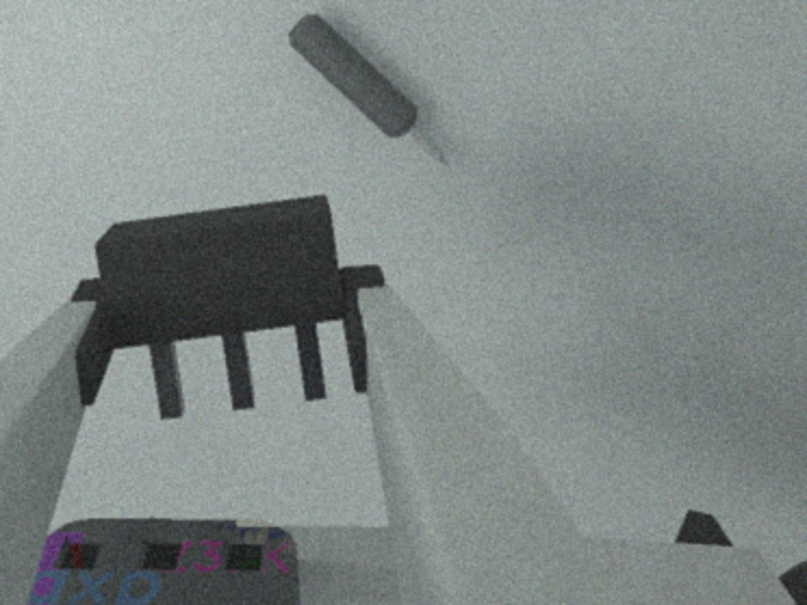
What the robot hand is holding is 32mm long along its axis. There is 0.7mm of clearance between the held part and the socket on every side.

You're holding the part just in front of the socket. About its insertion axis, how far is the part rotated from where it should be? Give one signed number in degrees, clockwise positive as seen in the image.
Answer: -4°
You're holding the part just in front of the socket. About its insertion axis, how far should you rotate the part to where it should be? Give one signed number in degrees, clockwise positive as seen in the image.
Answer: +4°
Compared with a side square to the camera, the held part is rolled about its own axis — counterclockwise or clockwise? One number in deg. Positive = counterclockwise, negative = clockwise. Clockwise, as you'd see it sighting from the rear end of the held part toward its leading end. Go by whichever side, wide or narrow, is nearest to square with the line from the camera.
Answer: -7
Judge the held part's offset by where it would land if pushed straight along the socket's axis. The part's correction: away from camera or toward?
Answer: Toward the camera.
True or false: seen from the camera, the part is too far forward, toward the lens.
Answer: False
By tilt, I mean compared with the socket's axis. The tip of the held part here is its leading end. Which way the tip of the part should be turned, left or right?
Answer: It should be turned to the left.
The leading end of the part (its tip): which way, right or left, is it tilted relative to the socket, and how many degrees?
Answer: Right, 4°
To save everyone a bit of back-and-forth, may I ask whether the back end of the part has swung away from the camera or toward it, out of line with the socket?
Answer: Away
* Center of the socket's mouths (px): x=161, y=552
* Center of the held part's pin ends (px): x=244, y=404
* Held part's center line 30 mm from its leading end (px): x=217, y=230
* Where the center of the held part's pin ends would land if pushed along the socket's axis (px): x=247, y=458
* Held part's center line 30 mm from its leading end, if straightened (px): x=233, y=235
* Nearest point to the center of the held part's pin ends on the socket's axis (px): x=155, y=490
